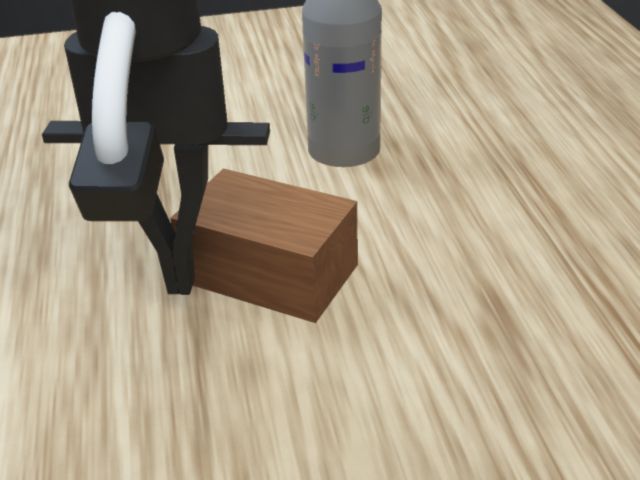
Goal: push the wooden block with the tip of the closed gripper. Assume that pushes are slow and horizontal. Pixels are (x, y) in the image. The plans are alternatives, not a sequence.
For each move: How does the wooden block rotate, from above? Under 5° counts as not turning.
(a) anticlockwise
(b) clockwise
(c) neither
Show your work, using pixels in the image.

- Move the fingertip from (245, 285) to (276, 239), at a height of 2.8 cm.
Center of mass: (267, 242)
Looking along the push, its line passes 0.7 cm right of the center of mass.
Pushing on the right turns it counterclockwise.
Answer: a

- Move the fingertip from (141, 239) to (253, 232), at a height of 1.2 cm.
Center of mass: (267, 242)
Looking along the push, its line passes 2.6 cm left of the center of mass.
Pushing on the left turns it clockwise.
Answer: b

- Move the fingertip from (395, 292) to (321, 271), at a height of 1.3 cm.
Center of mass: (267, 242)
Looking along the push, its line passes 0.1 cm left of the center of mass.
That leaves almost no lever to turn it.
Answer: c

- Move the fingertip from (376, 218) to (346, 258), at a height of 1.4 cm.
Center of mass: (267, 242)
Looking along the push, its line passes 4.4 cm left of the center of mass.
Pushing on the left turns it clockwise.
Answer: b

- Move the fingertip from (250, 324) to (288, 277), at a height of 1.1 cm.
Center of mass: (267, 242)
Looking along the push, its line passes 1.9 cm right of the center of mass.
Pushing on the right turns it counterclockwise.
Answer: a

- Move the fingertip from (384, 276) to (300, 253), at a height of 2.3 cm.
Center of mass: (267, 242)
Looking along the push, its line passes 0.1 cm left of the center of mass.
That leaves almost no lever to turn it.
Answer: c
